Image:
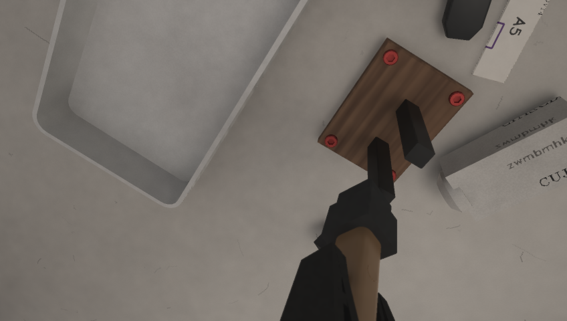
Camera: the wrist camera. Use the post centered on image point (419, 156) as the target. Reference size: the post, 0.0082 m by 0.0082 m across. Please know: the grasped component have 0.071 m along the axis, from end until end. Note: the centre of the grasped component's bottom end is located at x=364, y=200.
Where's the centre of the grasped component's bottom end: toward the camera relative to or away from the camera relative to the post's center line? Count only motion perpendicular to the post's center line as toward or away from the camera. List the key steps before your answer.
Leading end at x=364, y=200, post at x=419, y=156
Gap along the axis ≈ 6.9 mm
Pushed straight on, it lands at x=364, y=190
Its miss has a component of 29.0 px away from the camera
Scale that way ≈ 2.17 px/mm
Offset = 29.0 / 2.17 = 13.4 mm
Final answer: away
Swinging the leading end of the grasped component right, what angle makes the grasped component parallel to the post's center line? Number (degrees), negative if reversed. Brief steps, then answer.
Leading end at x=364, y=200
30 mm back along its center line: x=357, y=249
If it were straight, that would be at x=364, y=253
The difference has a component of 6.6 px left
At about 3.11 px/mm, that's 6.6 / 3.11 = 2.1 mm
Its rear end leans asin(2.1 / 30) = 4° that way, so its leading end points right
Final answer: -4
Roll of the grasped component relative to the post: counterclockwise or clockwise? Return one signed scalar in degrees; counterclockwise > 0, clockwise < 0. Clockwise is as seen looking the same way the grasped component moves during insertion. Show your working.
Across its leading end, its midline runs from x=348, y=208 to x=381, y=192
Matched to the post, that would run from x=353, y=213 to x=376, y=187
So it's rolled about 22° clockwise
Final answer: -22
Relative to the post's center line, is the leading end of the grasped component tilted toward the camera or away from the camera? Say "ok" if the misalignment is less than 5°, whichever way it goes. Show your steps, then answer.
If it were straight, the grasped component would be seen about 35° from end-on
It's seen about 32° from end-on
Its rear end leans 35 - 32 = 3° toward the camera, so its leading end points away from the camera
Final answer: ok
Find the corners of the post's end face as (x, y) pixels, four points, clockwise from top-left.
x=417, y=142, x=436, y=153, x=421, y=169, x=403, y=158
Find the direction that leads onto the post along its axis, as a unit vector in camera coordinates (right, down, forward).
[0.18, -0.49, 0.85]
